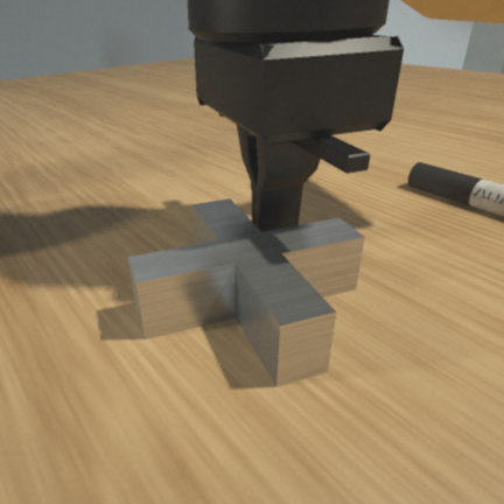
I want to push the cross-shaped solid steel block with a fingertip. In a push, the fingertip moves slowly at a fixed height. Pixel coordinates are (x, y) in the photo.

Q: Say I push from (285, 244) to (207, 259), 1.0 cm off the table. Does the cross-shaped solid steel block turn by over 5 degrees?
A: Yes.
